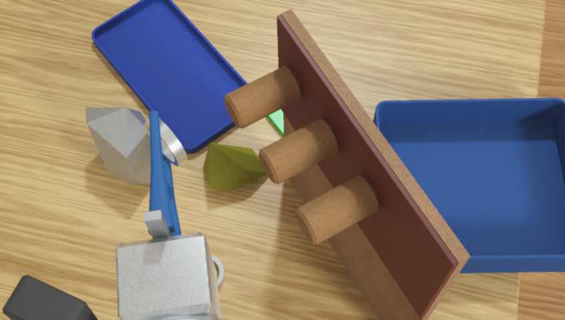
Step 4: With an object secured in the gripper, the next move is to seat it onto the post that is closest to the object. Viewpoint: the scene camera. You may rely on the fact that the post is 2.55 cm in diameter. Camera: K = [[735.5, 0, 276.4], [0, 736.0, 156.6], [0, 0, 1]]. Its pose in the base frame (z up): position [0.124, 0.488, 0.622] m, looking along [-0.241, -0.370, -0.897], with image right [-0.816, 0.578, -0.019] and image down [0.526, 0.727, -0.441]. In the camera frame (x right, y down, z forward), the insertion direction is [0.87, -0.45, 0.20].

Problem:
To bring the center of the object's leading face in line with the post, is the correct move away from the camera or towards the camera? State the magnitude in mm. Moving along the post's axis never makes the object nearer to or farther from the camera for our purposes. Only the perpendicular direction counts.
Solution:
Hard to tell from this view: somewhere between 4.0 mm away and 20.0 mm away. A closer look or another angle would help.
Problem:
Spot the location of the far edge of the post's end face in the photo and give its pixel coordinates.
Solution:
(229, 114)
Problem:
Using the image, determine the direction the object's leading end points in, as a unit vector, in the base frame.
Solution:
[-0.99, -0.11, 0.00]
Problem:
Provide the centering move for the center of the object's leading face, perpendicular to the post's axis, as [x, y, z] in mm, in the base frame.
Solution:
[-0.4, -3.9, -14.3]
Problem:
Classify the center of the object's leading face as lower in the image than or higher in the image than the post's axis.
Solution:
higher
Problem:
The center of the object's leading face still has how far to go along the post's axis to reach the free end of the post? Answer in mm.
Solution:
45.4 mm
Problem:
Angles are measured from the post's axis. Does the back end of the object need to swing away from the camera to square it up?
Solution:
Yes
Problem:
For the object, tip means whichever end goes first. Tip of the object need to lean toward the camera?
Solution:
Yes
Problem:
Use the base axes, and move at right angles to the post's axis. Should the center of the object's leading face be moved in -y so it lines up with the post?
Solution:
yes
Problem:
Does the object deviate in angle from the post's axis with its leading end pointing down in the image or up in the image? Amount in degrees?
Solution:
up, 10 deg
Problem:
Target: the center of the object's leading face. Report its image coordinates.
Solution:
(170, 137)
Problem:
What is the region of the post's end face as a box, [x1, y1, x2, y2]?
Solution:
[224, 98, 239, 127]
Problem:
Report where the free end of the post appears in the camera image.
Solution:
(231, 113)
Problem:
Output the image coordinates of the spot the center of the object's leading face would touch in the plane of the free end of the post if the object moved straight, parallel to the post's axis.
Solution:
(232, 106)
